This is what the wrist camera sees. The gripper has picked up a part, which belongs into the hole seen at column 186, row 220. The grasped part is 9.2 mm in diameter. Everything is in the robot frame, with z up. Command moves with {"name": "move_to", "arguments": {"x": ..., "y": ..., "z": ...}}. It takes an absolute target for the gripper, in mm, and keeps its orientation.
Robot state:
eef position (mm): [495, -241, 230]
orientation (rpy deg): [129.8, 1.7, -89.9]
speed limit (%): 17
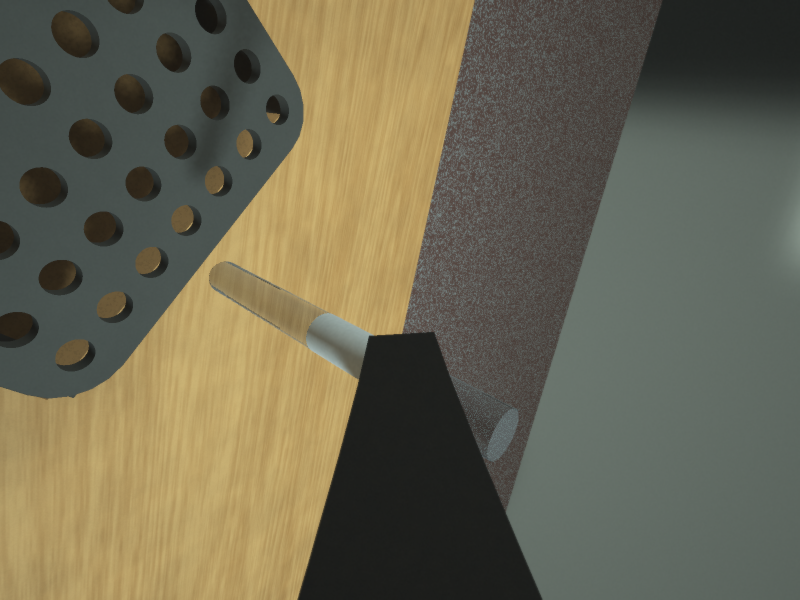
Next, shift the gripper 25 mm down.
{"name": "move_to", "arguments": {"x": 495, "y": -241, "z": 205}}

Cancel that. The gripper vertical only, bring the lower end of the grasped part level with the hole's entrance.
{"name": "move_to", "arguments": {"x": 495, "y": -241, "z": 197}}
